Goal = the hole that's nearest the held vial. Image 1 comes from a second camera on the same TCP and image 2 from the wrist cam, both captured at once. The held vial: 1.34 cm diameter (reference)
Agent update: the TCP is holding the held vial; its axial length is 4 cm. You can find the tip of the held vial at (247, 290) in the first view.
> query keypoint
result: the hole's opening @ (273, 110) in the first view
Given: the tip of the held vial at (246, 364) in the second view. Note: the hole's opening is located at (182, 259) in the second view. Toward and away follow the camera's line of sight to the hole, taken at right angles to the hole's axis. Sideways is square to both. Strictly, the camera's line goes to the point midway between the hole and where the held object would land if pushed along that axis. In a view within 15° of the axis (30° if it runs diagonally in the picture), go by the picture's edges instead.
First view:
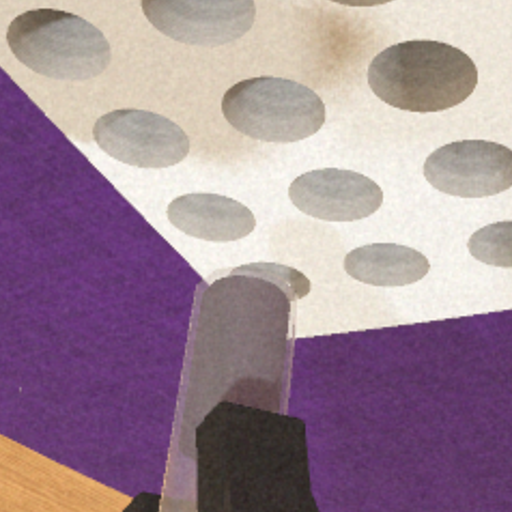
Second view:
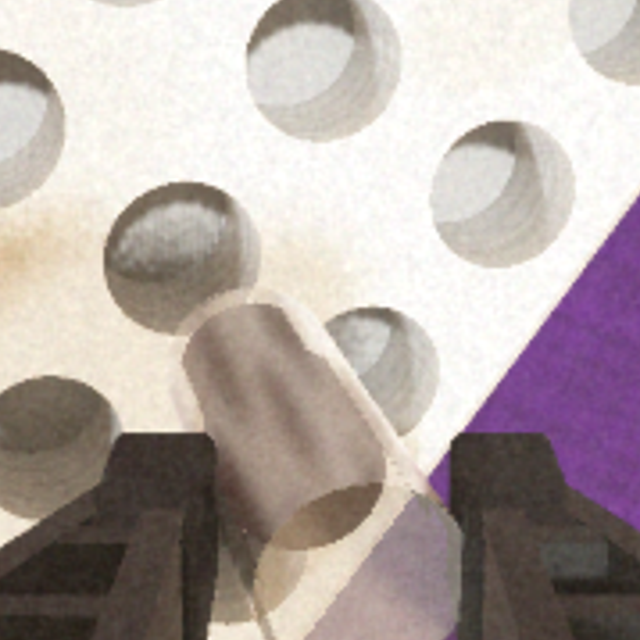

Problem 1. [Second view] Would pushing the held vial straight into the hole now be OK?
Yes. It's lined up and straight, so slide it straight in.
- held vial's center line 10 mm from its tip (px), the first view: (238, 359)
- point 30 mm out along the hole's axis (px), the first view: (248, 292)
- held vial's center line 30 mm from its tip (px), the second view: (328, 520)
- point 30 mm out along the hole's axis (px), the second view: (246, 364)
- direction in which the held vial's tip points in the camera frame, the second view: [-0.22, -0.36, 0.91]
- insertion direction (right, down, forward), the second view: [-0.25, -0.36, 0.90]
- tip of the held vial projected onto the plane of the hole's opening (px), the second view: (183, 260)
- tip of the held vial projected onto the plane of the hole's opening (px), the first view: (272, 111)
